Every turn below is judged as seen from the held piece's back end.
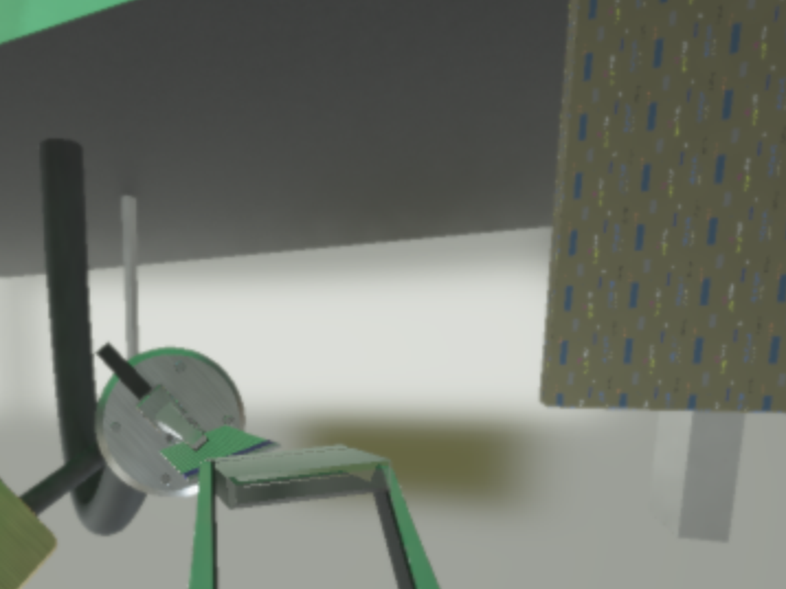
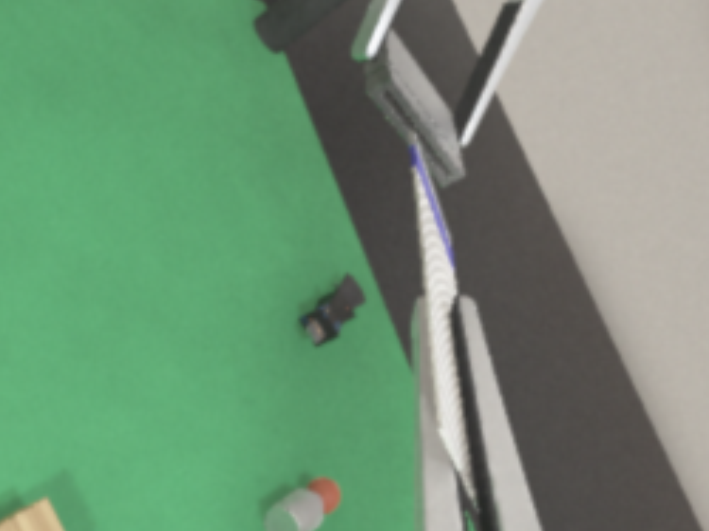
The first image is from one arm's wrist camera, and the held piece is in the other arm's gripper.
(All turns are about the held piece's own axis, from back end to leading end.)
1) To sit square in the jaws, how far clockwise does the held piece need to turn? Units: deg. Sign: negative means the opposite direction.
23
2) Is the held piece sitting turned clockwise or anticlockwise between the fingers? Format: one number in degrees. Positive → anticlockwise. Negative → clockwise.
23
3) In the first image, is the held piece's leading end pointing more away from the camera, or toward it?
toward
